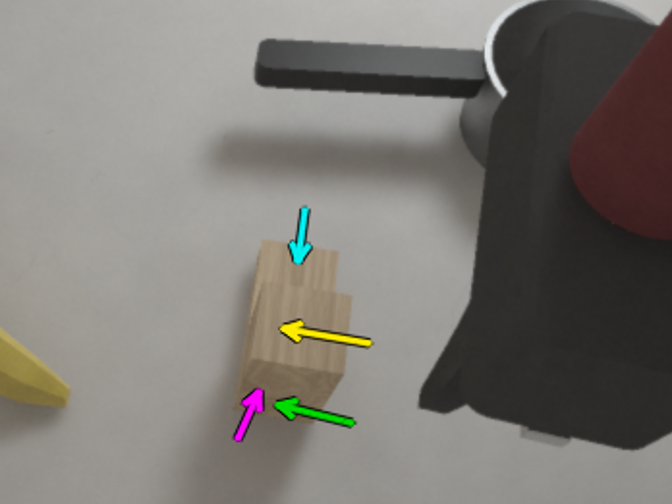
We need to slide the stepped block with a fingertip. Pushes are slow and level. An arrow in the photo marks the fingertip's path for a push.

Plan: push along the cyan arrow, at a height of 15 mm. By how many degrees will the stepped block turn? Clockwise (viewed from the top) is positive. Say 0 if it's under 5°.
0
